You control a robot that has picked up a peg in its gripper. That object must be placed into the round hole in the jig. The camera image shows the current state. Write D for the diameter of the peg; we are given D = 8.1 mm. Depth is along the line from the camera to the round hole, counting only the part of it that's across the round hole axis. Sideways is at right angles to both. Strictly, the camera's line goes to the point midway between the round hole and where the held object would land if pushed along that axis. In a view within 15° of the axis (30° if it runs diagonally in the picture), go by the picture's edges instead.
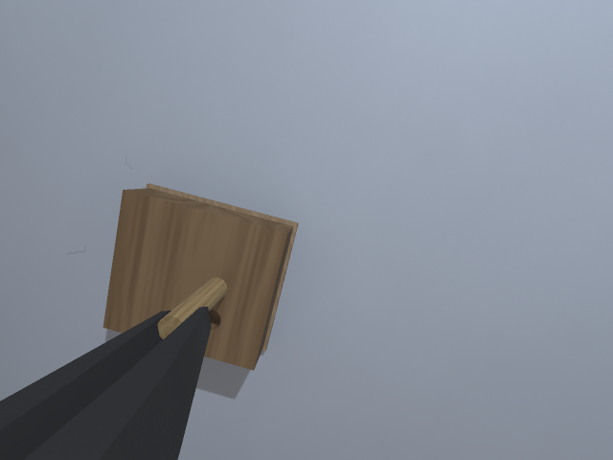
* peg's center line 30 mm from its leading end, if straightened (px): (178, 324)
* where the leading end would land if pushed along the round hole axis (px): (219, 285)
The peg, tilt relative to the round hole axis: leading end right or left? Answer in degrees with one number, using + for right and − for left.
1
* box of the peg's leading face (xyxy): [206, 277, 227, 297]
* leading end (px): (216, 287)
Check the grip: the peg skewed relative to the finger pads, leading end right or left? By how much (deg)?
right, 8 degrees
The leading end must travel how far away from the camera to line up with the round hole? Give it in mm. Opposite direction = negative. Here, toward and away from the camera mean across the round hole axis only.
13.6
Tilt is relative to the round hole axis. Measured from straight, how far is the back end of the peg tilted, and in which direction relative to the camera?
2°, away from the camera
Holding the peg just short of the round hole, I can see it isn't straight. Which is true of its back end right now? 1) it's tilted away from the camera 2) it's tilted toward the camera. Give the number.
1
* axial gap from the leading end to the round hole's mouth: 2.8 mm
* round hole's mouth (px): (210, 319)
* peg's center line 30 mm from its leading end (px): (176, 325)
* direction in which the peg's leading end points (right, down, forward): [0.11, -0.18, 0.98]
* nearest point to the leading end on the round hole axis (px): (207, 322)
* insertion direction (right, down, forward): [0.08, -0.17, 0.98]
